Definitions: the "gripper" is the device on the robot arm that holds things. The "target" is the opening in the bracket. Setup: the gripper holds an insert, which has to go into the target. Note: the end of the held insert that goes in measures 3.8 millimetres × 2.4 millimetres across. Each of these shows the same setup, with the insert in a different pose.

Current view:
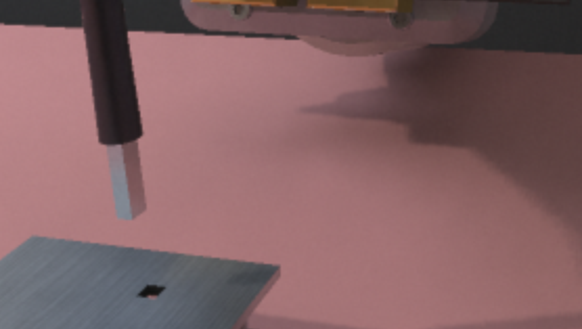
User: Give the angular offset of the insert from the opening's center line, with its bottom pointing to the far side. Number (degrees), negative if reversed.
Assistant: 0.7
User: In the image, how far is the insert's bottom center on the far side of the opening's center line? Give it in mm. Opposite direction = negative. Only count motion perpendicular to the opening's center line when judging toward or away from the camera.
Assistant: 1
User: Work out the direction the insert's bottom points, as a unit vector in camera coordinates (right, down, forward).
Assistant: [0.14, 0.89, 0.44]

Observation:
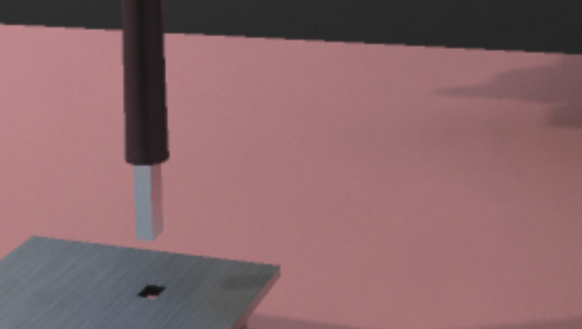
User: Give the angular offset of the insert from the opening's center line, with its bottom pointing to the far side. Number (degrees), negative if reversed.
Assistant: 0.0
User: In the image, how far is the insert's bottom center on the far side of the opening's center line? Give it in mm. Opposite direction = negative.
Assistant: 0
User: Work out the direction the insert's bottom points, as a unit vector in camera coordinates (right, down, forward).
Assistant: [0.04, 0.90, 0.43]

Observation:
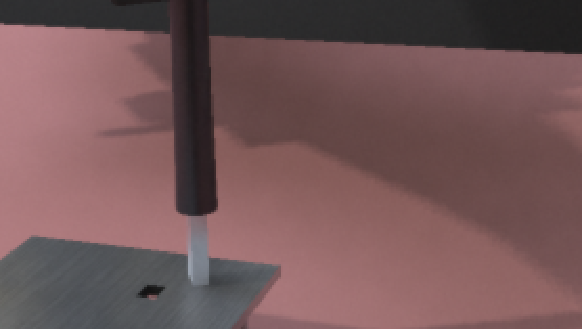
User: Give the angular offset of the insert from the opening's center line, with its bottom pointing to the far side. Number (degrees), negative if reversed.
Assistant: 0.3
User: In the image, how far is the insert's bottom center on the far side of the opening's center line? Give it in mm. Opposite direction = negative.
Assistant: 3
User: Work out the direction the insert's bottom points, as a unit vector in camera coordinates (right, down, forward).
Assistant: [0.06, 0.90, 0.44]
